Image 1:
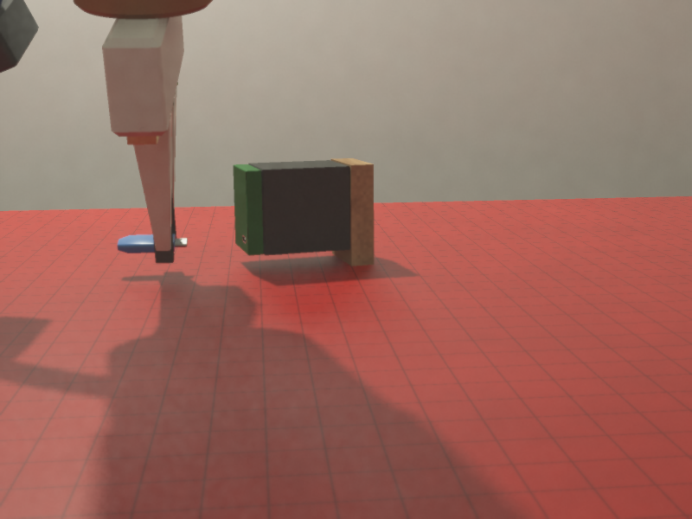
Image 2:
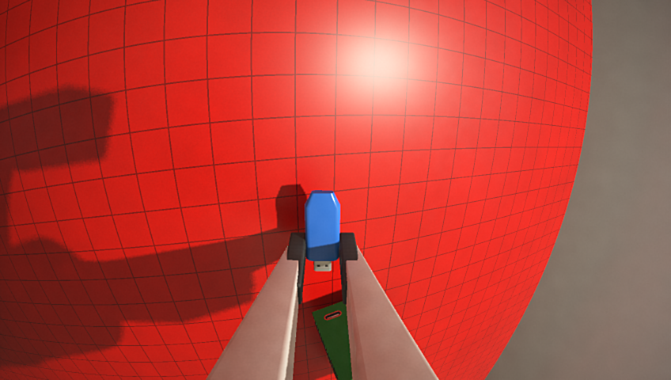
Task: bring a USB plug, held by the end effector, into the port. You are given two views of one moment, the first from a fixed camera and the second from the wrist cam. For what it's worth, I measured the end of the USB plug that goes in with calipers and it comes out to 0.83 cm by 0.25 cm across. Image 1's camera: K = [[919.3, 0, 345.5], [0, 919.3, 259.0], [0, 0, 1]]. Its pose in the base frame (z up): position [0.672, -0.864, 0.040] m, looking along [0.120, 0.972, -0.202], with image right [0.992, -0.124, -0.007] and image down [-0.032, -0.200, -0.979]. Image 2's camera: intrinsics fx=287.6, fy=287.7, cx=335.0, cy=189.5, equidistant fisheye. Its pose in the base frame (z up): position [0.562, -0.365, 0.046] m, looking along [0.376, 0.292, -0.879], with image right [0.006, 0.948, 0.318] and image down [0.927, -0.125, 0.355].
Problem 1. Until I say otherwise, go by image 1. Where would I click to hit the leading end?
[187, 242]
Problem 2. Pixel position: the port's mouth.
[244, 239]
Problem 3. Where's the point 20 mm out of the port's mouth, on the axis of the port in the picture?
[210, 241]
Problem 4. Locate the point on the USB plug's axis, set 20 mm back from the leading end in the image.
[151, 243]
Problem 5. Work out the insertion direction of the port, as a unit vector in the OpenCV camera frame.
[0.95, -0.07, 0.30]
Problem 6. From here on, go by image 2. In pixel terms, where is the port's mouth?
[332, 315]
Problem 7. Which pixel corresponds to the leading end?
[322, 269]
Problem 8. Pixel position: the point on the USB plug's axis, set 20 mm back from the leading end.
[322, 232]
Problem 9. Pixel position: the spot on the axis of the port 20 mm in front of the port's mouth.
[325, 290]
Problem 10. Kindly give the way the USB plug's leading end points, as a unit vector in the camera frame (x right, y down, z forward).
[-0.02, 0.93, 0.36]
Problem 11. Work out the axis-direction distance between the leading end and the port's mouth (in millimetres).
33 mm
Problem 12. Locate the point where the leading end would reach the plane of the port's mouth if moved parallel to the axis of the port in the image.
[335, 314]
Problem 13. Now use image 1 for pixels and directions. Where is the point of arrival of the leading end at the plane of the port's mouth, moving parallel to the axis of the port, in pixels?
[243, 239]
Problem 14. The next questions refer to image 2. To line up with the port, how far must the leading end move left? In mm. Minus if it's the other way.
+1
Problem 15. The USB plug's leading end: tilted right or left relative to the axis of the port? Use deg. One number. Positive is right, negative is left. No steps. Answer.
-12
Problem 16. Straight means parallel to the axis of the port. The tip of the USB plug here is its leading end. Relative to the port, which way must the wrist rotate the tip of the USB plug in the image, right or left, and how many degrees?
Right, 12 degrees
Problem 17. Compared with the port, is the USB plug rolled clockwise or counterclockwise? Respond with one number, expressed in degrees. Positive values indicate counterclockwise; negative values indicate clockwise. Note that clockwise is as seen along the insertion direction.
-17
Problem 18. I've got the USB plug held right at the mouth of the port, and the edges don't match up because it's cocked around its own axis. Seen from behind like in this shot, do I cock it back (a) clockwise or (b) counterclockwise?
b
